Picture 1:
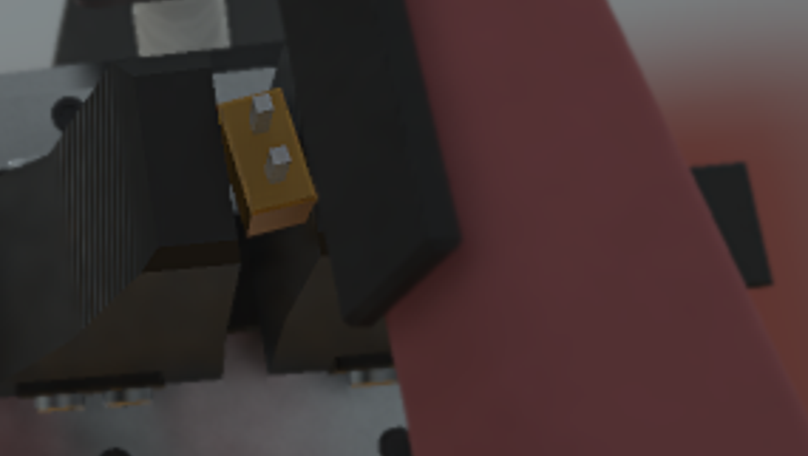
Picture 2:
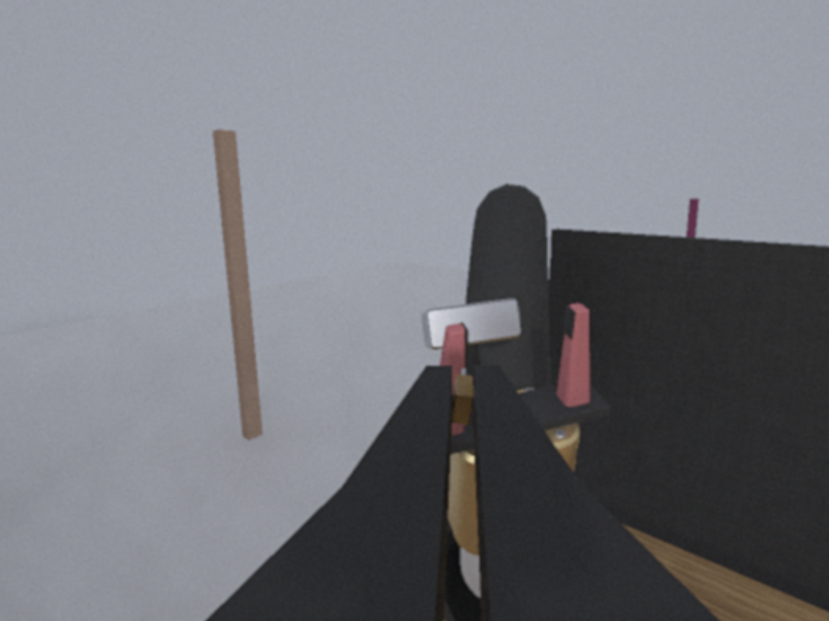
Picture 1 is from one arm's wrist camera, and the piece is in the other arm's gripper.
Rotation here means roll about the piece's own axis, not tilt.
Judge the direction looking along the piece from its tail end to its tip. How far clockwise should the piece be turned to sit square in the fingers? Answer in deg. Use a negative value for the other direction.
-9

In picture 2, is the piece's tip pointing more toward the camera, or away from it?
away

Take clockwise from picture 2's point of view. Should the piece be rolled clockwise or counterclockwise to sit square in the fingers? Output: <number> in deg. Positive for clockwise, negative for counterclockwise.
-9

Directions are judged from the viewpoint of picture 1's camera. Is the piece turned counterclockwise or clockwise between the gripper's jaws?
counterclockwise
